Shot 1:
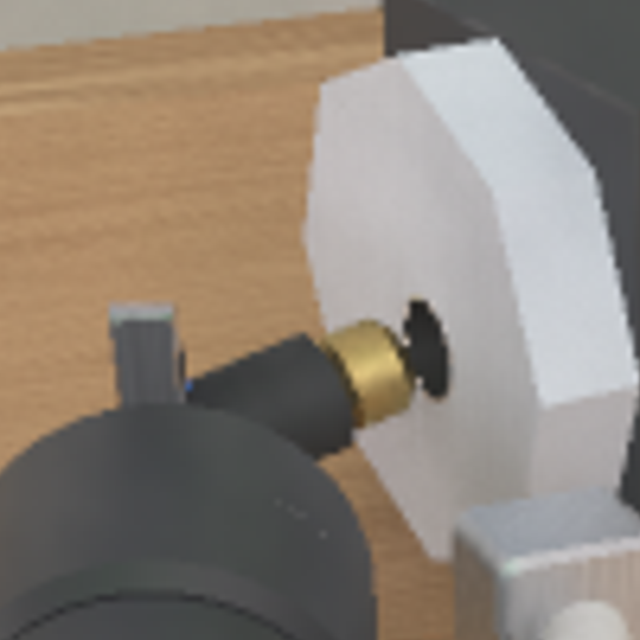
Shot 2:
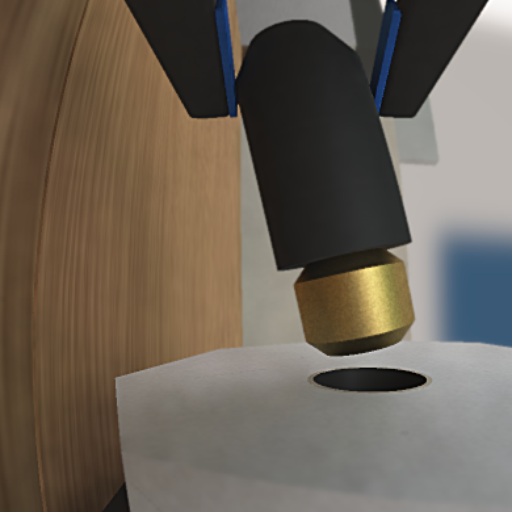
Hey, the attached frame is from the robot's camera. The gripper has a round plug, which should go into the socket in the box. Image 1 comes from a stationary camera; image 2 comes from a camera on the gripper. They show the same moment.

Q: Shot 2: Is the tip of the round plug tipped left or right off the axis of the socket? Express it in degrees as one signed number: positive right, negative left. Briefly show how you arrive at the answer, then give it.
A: Tip at (363, 346)
50 mm back along its center line: (291, 51)
If it were straight, that would be at (350, 47)
The difference has a component of 58.5 px left
At about 6.01 px/mm, that's 58.5 / 6.01 = 9.7 mm
Its back end leans asin(9.7 / 50) = 11° that way, so its tip points right
=> 11

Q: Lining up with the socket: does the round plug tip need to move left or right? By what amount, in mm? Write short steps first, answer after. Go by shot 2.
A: Tip at (363, 346), socket at (370, 378)
Gap along the axis ≈ 5.0 mm
Pushed straight in, it lands at (363, 377)
Its miss has a component of 6.6 px left
Scale that way ≈ 6.4 px/mm
Offset = 6.6 / 6.4 = 1.0 mm
=> 1.0 mm right
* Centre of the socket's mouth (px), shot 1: (427, 349)
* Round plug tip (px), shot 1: (399, 359)
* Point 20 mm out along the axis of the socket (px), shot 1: (319, 372)
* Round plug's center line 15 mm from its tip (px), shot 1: (320, 392)
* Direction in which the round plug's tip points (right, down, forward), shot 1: [0.81, -0.42, 0.41]
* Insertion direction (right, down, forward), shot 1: [0.82, -0.25, 0.52]
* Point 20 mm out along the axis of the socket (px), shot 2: (369, 247)
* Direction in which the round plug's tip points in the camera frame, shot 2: [0.22, 0.97, 0.11]
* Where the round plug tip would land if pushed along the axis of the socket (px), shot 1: (425, 353)

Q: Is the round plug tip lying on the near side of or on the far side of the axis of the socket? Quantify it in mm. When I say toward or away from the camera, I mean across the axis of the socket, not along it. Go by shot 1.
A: 0.9 mm to the far side

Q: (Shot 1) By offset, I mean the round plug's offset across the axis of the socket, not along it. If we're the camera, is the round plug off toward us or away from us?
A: away from us
